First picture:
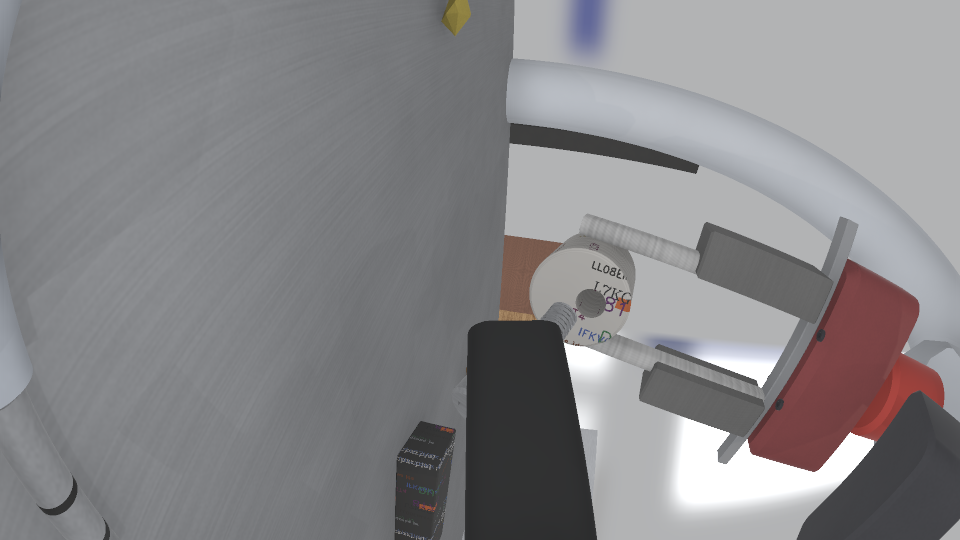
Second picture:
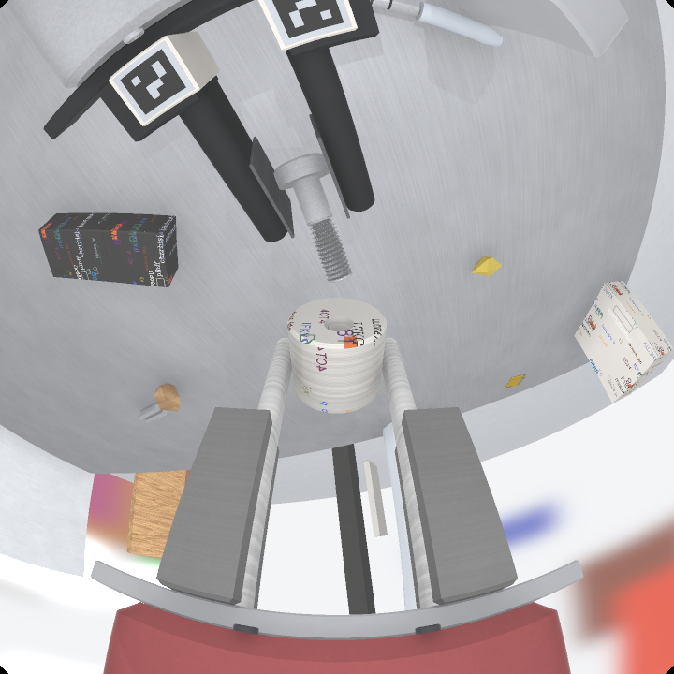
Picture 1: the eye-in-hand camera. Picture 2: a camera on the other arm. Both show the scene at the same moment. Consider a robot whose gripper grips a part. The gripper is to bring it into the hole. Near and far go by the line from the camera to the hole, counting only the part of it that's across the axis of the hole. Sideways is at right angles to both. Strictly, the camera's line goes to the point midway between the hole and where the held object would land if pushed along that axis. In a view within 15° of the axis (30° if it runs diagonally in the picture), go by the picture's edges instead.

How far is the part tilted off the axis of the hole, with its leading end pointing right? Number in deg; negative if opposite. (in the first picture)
+5
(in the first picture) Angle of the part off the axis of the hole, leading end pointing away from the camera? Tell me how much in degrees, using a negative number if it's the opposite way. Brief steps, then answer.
If it were straight, the part would be seen about 28° from end-on
It's seen about 48° from end-on
Its rear end leans 48 - 28 = 20° farther from the camera, so its leading end points closer to the camera
=> -20
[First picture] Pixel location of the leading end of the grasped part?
(564, 313)
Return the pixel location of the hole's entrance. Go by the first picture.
(590, 303)
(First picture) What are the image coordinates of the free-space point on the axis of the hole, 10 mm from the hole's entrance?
(585, 314)
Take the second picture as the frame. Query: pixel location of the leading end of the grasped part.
(340, 278)
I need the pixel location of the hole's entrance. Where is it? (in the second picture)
(338, 323)
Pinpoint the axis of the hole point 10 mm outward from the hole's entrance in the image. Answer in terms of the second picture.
(339, 299)
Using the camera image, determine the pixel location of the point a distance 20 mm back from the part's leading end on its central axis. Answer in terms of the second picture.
(322, 226)
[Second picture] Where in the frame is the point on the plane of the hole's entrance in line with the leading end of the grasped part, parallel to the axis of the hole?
(340, 315)
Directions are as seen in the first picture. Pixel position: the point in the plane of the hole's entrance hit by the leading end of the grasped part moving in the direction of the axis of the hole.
(574, 296)
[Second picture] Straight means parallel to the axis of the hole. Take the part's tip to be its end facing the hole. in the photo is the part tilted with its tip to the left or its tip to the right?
right
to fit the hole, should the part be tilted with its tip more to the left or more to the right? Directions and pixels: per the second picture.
left
